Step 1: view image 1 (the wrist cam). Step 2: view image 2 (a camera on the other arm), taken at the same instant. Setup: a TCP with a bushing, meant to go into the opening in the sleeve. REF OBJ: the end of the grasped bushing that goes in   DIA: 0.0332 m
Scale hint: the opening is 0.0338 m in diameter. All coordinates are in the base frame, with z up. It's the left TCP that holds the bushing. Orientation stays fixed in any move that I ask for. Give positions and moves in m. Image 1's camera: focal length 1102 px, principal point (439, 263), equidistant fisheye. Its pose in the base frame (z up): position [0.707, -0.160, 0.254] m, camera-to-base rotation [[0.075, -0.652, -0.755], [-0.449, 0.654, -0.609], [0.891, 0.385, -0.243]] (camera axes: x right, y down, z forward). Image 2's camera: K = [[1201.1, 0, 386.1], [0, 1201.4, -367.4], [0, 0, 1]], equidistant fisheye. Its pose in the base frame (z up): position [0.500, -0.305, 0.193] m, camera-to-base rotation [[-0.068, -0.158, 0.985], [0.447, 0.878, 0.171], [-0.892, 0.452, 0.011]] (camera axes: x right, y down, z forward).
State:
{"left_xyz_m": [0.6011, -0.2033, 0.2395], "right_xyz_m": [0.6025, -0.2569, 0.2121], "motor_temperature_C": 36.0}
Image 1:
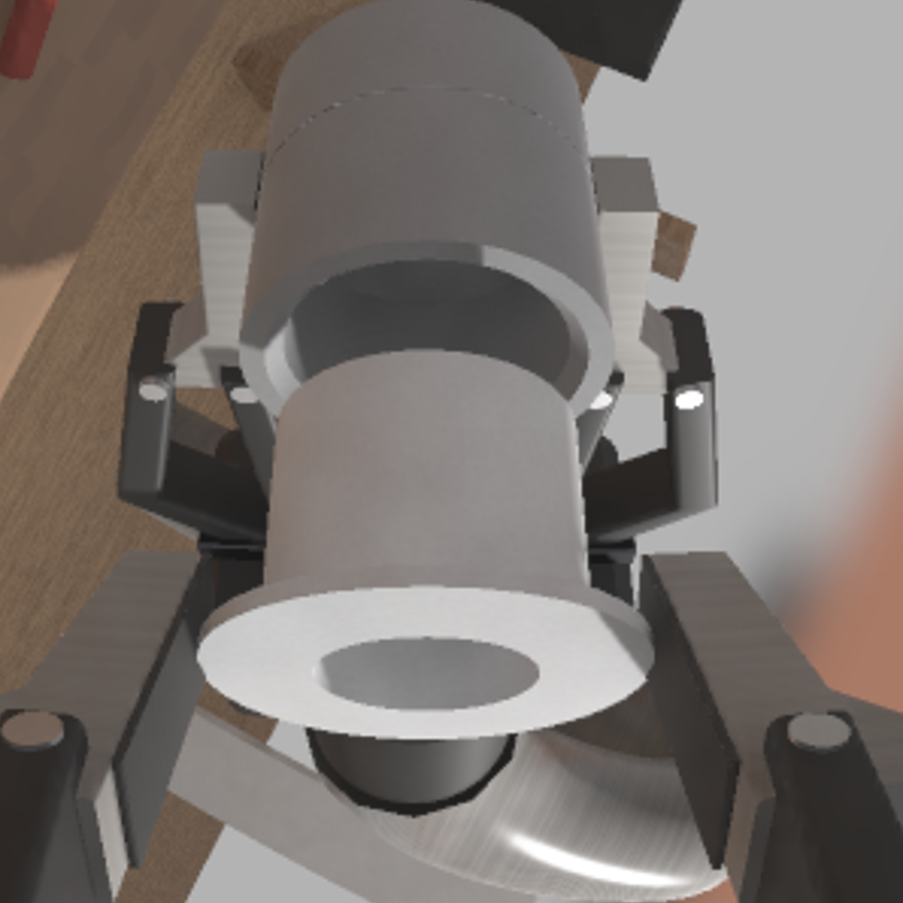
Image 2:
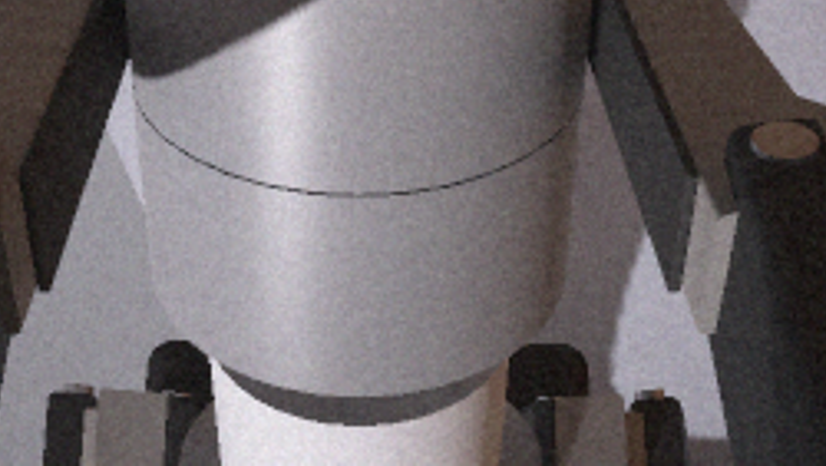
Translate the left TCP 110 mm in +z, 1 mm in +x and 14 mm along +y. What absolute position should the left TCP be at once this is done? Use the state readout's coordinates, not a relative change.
[0.6021, -0.1893, 0.3495]
